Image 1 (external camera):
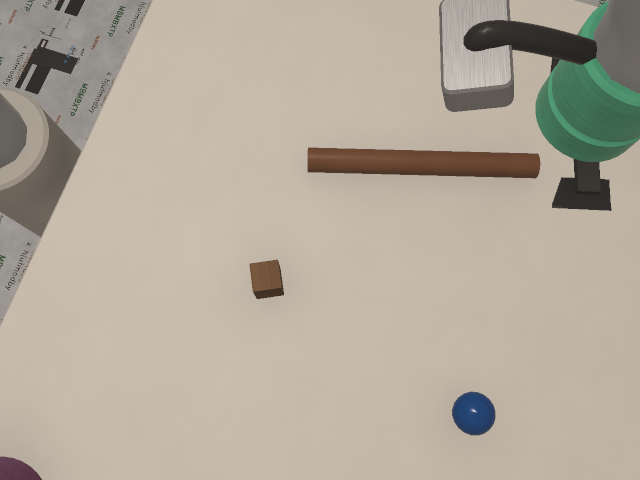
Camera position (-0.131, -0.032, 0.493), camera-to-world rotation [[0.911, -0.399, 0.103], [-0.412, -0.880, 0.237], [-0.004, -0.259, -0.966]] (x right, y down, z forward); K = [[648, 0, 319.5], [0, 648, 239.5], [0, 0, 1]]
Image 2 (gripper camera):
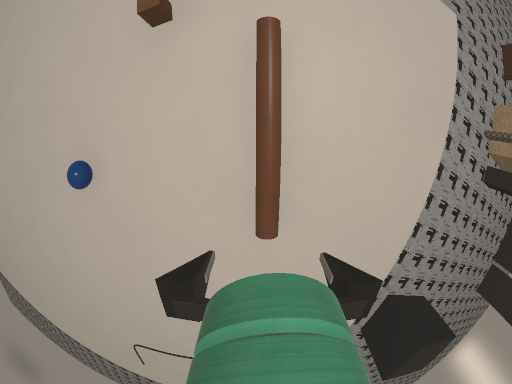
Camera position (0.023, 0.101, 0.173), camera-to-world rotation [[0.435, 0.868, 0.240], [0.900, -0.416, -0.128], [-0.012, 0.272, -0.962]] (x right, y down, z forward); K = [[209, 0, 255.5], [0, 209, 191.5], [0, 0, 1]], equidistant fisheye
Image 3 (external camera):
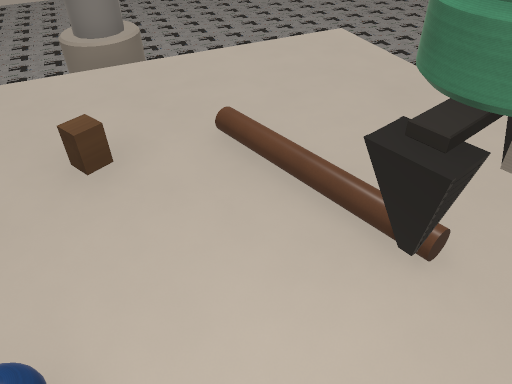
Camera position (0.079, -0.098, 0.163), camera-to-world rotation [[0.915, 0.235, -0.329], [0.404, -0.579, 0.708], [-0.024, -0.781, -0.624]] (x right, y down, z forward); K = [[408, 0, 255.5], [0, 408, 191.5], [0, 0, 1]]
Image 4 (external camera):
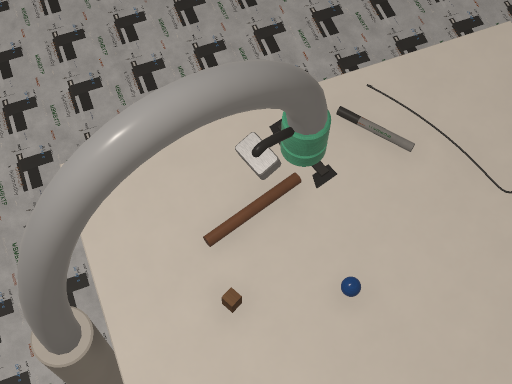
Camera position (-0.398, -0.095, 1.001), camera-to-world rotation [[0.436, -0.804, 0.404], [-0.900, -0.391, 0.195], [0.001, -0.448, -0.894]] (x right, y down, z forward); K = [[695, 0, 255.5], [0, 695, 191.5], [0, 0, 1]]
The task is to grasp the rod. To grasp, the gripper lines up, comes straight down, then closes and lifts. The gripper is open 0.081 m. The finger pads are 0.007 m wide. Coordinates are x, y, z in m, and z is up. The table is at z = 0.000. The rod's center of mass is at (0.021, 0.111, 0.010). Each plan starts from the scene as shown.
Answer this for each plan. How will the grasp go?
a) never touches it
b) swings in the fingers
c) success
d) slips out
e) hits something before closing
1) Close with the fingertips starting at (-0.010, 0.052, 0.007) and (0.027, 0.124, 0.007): c
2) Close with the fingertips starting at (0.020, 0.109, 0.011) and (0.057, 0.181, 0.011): e
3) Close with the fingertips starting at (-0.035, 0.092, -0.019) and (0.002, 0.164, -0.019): e
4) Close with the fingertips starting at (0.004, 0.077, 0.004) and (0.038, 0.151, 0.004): c
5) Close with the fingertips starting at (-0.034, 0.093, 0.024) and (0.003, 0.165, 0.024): a
